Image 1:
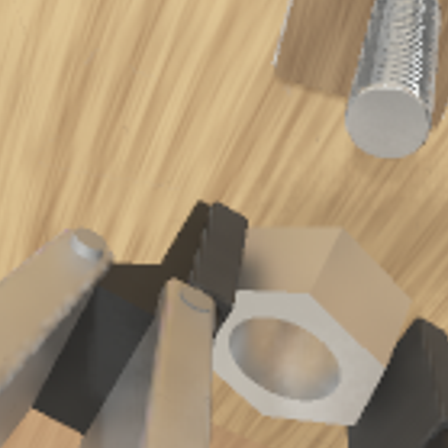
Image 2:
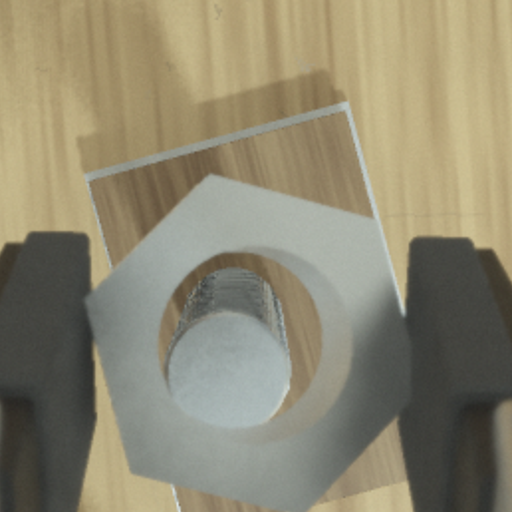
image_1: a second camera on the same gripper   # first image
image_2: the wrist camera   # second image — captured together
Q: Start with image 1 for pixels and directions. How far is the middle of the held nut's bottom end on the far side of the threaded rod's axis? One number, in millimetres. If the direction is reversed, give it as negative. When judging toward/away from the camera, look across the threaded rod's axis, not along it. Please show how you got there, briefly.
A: Leading end at (317, 294), threaded rod at (387, 124)
Gap along the axis ≈ 46.5 mm
Pushed straight on, it lands at (349, 159)
Its miss has a component of 42.3 px farther from the camera
Scale that way ≈ 3.76 px/mm
Offset = 42.3 / 3.76 = 11.2 mm
Answer: 11.2
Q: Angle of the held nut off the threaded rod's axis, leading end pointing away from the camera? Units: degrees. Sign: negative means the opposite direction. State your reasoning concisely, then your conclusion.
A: Leading end at (317, 294)
10 mm back along its center line: (298, 332)
If it were straight, that would be at (307, 332)
The difference has a component of 2.6 px farther from the camera
At about 3.93 px/mm, that's 2.6 / 3.93 = 0.7 mm
Its tail end leans asin(0.7 / 10) = 4° that way, so its leading end points closer to the camera
Answer: -4
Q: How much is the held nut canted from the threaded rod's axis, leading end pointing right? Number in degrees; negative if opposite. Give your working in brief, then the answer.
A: Leading end at (317, 294)
10 mm back along its center line: (298, 332)
If it were straight, that would be at (307, 332)
The difference has a component of 9.6 px left
At about 5.67 px/mm, that's 9.6 / 5.67 = 1.7 mm
Its tail end leans asin(1.7 / 10) = 10° that way, so its leading end points right
Answer: 10
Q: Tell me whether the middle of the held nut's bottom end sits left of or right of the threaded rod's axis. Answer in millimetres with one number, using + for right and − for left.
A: -6.6
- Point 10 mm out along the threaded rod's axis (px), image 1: (383, 147)
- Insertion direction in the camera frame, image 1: [0.18, -0.62, 0.76]
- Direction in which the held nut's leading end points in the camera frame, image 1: [0.35, -0.63, 0.70]
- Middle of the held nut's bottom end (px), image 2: (236, 339)
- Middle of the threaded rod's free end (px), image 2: (227, 374)
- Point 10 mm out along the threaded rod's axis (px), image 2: (225, 387)
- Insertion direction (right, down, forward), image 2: [0.01, -0.07, 1.00]
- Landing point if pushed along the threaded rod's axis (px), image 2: (239, 290)
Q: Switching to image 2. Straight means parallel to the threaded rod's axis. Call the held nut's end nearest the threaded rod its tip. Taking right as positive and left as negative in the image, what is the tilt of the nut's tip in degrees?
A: -8°
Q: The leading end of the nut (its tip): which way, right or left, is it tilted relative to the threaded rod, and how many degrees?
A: Left, 8°
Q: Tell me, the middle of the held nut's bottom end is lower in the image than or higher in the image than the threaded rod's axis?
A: Higher
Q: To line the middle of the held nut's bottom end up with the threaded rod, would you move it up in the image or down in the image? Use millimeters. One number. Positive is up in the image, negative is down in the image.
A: -12.9
